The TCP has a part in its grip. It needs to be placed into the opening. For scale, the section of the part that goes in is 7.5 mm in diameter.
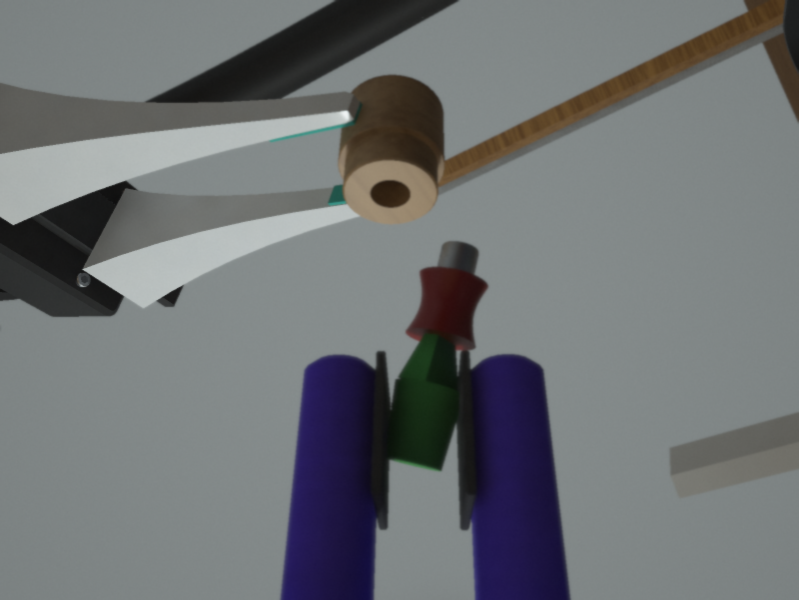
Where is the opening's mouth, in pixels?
(390, 194)
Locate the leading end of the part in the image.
(460, 248)
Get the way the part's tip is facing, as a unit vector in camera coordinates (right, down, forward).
[0.23, -0.94, 0.26]
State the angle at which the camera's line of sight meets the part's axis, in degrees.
69°
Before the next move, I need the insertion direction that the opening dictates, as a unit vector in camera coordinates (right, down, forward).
[0.03, -0.84, 0.55]
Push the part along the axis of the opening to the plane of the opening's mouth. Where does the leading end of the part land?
(458, 193)
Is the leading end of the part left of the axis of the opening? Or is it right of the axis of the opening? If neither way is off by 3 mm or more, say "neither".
right
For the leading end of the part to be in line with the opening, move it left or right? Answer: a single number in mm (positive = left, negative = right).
14.3
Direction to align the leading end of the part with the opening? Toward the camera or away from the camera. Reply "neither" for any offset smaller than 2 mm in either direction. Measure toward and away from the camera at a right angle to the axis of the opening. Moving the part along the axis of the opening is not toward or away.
neither
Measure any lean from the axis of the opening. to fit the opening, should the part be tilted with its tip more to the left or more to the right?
left
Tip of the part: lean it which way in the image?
Left
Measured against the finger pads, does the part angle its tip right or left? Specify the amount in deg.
right, 13°
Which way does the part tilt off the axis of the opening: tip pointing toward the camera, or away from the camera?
toward
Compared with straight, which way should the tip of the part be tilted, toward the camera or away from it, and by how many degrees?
Away from the camera, 17°
